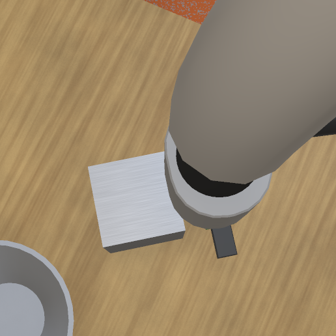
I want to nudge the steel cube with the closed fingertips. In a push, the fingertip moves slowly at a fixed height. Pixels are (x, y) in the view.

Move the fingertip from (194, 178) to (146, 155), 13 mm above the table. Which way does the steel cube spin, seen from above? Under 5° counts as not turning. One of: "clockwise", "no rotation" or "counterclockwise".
counterclockwise
